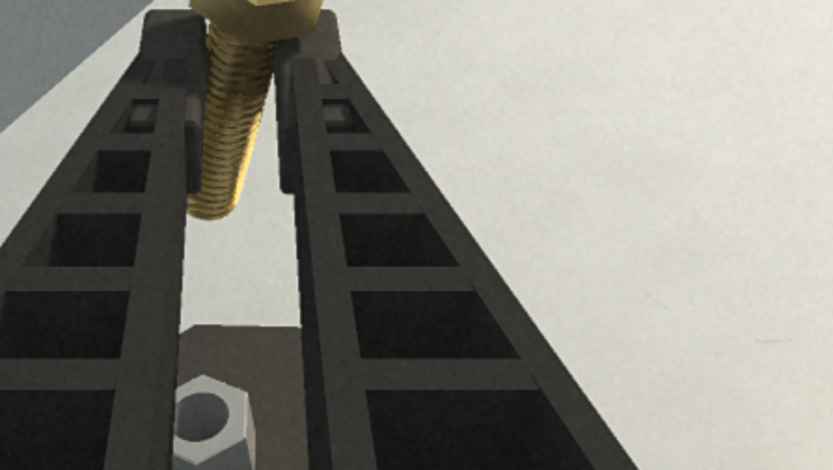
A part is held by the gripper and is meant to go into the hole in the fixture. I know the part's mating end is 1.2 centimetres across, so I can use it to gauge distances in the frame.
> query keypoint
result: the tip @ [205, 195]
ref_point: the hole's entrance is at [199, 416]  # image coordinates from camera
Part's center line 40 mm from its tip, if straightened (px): [167, 1]
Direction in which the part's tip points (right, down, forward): [-0.18, 0.73, 0.66]
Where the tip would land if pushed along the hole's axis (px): [247, 414]
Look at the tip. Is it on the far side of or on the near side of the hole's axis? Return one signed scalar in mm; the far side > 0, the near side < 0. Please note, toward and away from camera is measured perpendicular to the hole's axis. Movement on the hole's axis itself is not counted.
-2.3
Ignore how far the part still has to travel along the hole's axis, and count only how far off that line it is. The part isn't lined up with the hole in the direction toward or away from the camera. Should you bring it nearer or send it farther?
Farther
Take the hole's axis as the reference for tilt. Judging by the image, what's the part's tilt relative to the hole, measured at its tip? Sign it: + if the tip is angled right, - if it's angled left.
-15°
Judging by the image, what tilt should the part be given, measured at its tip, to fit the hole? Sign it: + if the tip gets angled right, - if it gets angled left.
15°
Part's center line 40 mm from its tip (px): [245, 33]
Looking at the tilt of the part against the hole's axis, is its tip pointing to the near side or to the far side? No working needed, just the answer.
Far side
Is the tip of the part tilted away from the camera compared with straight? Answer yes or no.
yes
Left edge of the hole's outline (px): [169, 423]
